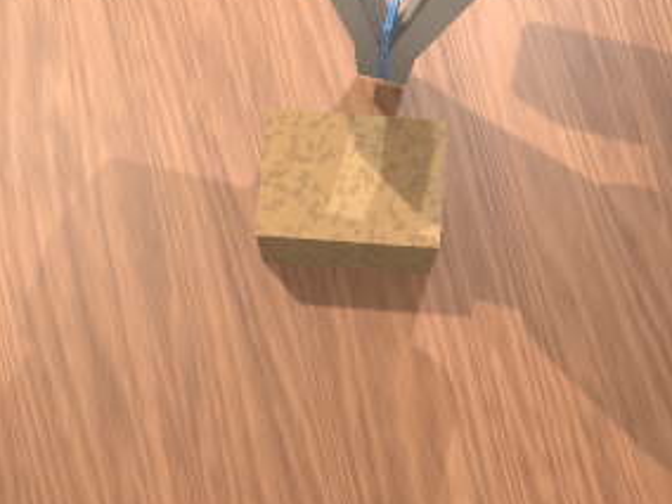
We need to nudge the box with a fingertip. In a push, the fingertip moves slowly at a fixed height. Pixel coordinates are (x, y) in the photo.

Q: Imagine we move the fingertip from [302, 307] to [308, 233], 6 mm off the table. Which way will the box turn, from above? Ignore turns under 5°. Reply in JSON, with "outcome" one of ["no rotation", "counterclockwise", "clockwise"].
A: {"outcome": "clockwise"}
